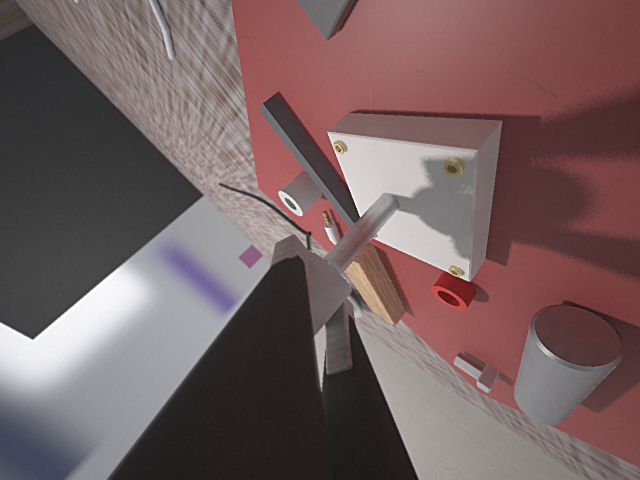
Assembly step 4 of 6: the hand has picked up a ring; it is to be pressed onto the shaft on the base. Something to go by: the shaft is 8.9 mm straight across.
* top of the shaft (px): [333, 265]
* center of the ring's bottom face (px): [328, 270]
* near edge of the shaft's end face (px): [335, 263]
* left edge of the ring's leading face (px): [305, 250]
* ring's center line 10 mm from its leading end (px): [309, 291]
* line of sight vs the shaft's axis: 77°
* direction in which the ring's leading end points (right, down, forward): [0.66, -0.70, 0.27]
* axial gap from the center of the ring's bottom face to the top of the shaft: 3 mm
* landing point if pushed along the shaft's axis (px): [333, 265]
